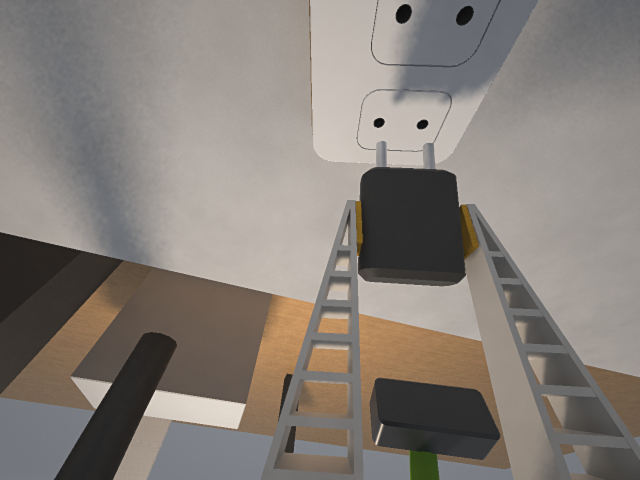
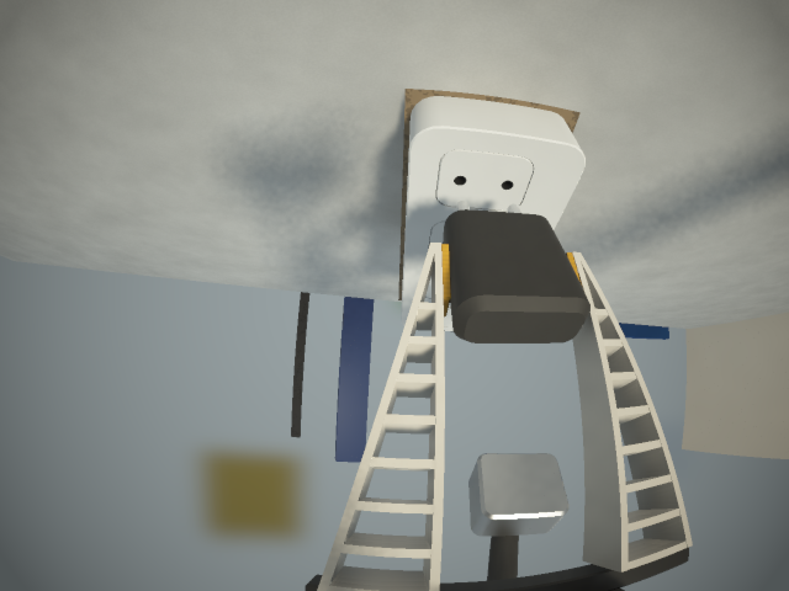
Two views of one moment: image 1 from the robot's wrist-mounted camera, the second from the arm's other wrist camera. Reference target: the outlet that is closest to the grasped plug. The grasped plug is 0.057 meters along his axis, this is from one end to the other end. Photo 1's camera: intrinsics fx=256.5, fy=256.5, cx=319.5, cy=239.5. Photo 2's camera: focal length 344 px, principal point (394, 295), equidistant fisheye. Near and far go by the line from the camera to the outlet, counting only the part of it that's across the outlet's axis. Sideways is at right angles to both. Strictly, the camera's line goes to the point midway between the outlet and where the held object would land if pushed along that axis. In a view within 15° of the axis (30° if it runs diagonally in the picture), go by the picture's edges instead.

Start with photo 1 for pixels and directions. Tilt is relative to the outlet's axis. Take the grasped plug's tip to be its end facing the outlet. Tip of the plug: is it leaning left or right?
Right.
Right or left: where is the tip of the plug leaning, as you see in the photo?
right
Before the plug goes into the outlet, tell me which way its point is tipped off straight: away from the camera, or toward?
Toward
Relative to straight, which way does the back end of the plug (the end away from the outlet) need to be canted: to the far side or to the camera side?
Camera side
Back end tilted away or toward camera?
away
